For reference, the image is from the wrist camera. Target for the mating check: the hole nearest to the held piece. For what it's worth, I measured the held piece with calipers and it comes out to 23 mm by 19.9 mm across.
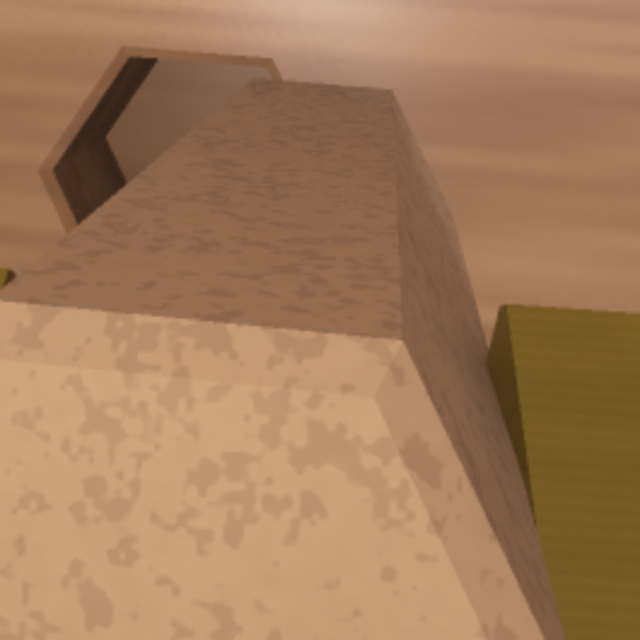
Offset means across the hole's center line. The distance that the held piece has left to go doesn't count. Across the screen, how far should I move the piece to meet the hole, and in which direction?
11.1 mm to the left
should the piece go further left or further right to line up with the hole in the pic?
further left
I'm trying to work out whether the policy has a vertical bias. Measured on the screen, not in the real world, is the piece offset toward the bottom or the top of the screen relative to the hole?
Bottom
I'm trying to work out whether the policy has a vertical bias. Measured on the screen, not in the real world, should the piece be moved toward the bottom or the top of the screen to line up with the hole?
Top
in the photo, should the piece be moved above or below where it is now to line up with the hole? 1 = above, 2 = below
1
